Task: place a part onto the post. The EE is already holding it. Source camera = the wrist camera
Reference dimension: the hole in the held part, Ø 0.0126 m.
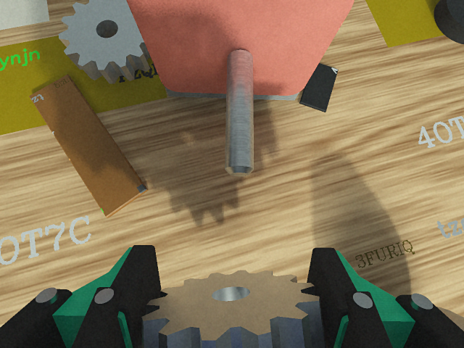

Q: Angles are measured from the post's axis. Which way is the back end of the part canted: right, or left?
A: It's canted right.

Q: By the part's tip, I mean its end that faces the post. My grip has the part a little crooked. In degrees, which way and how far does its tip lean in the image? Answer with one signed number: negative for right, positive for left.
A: 5.6°

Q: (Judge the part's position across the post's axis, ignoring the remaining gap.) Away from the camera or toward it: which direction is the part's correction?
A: Away from the camera.

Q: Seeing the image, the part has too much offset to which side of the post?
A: The left

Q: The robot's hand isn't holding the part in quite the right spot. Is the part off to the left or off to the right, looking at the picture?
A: It's off to the left.

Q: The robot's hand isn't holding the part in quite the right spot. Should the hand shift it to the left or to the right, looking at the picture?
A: It should shift it to the right.

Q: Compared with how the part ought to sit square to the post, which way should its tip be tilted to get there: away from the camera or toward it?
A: Away from the camera

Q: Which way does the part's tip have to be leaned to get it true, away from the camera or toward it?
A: Away

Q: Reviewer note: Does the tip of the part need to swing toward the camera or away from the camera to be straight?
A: The tip needs to swing 4.5° away from the camera.
